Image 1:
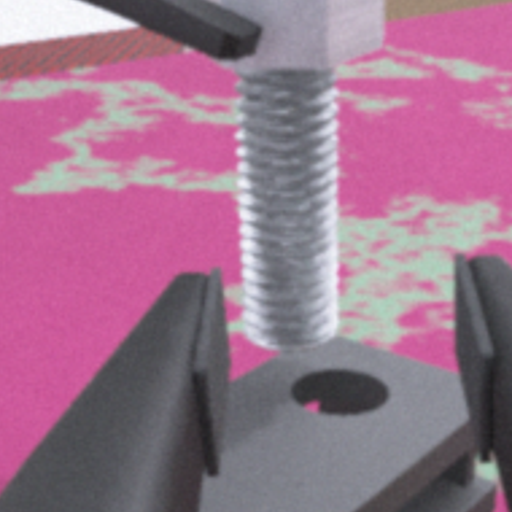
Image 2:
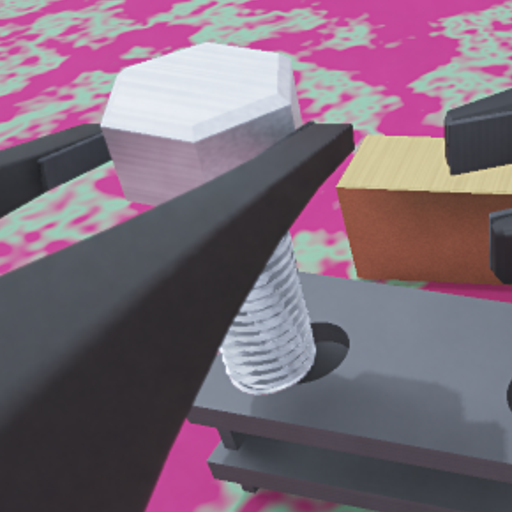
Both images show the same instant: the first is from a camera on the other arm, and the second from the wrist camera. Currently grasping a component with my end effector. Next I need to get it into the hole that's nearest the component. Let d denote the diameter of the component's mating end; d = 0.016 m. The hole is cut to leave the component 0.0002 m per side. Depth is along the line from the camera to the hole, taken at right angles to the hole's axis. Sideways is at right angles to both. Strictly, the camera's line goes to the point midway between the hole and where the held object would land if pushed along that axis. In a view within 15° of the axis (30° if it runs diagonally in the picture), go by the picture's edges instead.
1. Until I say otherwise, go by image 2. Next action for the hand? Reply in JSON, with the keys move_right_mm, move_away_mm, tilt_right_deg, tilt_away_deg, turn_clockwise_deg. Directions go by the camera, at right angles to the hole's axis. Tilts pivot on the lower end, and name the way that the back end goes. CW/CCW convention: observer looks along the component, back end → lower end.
{"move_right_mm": 6.7, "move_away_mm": 7.7, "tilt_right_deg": -3, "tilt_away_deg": 2, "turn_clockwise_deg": 0}
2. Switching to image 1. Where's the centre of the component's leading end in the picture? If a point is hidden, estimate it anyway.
[290, 331]
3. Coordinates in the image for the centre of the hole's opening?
[339, 391]
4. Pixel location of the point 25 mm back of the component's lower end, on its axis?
[288, 191]
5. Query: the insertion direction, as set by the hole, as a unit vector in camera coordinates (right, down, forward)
[0.00, 0.91, 0.42]
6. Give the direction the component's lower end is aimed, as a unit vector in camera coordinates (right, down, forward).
[0.03, 0.88, 0.47]
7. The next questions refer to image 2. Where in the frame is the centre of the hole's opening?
[308, 351]
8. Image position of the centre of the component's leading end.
[273, 363]
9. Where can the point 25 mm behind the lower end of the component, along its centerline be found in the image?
[248, 266]
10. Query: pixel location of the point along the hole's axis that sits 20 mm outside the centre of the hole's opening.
[286, 281]
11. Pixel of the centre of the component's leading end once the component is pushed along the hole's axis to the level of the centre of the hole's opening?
[282, 391]
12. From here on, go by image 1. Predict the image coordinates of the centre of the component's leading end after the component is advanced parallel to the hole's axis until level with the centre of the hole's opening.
[290, 374]
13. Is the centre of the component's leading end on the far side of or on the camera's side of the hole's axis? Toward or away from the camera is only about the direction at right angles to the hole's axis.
Far side
